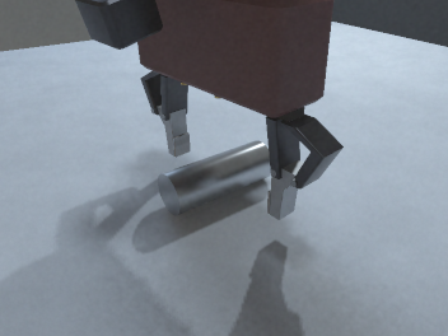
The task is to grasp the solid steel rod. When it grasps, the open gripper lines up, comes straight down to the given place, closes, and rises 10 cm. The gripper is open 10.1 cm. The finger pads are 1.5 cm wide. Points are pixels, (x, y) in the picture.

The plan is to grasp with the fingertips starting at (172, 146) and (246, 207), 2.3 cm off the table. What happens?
It slips out of the fingers as they lift.
